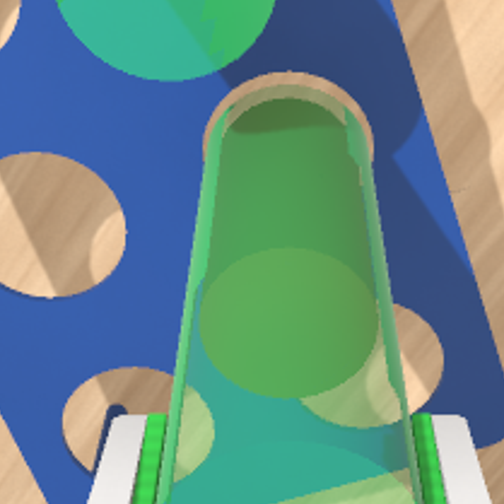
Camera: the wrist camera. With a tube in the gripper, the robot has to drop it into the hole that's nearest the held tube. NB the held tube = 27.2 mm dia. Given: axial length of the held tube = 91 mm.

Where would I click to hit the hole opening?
(288, 153)
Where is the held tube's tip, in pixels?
(287, 158)
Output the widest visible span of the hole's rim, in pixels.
171 px
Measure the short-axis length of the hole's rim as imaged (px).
158 px
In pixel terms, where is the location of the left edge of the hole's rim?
(202, 153)
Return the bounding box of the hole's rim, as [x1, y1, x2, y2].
[202, 71, 373, 230]
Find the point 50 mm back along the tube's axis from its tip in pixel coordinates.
(288, 323)
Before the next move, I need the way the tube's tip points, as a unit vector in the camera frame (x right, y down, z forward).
[0.00, -0.46, 0.89]
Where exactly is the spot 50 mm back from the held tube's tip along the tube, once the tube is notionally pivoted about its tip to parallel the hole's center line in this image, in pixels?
(287, 308)
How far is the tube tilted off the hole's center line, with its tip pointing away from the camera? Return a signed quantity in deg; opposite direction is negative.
-3
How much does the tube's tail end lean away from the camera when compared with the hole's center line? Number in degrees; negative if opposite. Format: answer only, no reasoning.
3
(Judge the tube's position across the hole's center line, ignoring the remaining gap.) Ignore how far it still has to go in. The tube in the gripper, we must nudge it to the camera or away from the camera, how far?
Away from the camera, 2.0 mm.
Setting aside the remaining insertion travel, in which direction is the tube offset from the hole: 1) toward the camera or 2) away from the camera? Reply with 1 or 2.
1
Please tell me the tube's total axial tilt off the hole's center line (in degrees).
3 deg
